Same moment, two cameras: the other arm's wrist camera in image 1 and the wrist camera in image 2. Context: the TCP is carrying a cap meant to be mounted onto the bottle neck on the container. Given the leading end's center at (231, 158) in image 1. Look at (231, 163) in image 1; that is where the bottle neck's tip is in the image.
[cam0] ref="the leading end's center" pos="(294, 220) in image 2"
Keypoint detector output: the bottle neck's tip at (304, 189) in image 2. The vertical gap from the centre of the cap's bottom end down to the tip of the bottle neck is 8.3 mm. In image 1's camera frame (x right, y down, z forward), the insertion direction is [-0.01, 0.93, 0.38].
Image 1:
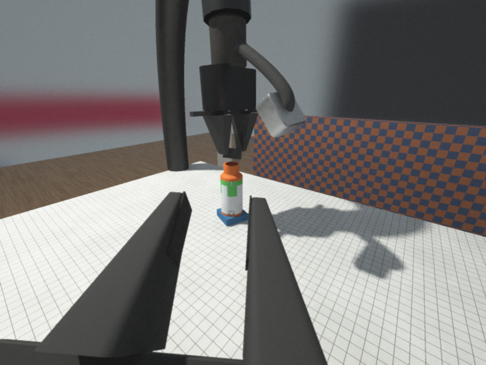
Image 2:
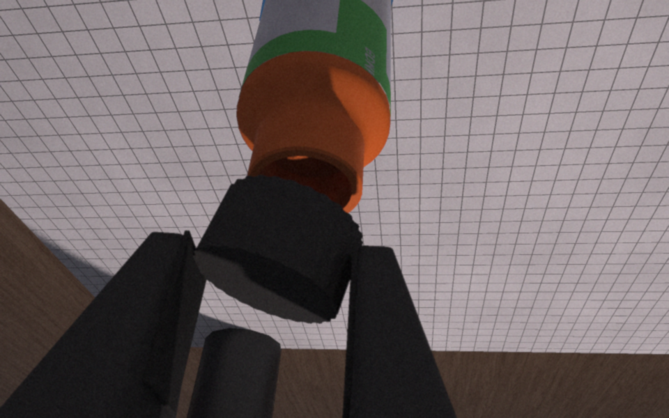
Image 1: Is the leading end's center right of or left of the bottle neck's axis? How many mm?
Right, 0.8 mm

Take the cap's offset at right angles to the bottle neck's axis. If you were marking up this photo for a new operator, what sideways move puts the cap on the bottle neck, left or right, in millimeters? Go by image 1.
Left, 0.8 mm

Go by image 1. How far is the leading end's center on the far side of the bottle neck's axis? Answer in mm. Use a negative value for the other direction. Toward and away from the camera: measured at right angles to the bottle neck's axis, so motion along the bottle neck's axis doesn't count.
0.8

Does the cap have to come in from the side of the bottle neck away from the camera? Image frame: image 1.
Yes

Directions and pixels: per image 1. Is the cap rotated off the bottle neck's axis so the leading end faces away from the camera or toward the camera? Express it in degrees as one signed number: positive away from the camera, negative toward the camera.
-14.8
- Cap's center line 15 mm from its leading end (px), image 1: (232, 148)
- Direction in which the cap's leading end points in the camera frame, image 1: [-0.11, 0.99, 0.12]
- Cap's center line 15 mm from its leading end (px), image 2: (265, 286)
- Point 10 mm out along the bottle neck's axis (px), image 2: (299, 228)
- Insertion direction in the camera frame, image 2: [0.07, -0.78, 0.62]
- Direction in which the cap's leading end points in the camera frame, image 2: [0.32, -0.80, 0.50]
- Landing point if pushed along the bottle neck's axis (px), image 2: (298, 189)
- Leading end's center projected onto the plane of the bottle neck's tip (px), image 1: (231, 163)
